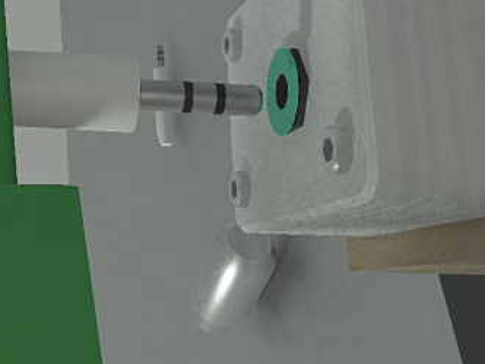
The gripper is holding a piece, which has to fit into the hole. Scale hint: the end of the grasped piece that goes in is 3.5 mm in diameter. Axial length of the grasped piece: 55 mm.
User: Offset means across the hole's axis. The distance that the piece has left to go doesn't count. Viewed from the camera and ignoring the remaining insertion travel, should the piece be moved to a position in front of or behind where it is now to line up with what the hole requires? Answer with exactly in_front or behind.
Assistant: behind

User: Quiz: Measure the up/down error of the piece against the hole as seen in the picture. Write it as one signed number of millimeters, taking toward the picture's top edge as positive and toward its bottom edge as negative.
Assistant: -1.1 mm

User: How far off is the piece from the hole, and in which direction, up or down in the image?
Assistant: 1.1 mm down

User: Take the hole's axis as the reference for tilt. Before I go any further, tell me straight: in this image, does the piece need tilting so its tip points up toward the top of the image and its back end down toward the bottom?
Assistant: Yes

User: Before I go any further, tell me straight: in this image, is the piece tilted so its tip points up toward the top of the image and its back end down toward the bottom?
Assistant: No
